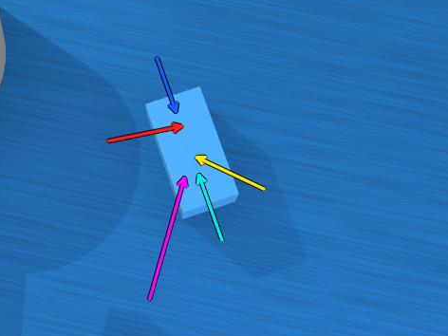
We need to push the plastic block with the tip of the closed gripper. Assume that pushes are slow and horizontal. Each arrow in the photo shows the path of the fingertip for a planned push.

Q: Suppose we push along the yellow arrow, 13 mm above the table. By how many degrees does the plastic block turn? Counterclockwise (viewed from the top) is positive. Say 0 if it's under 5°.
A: -30
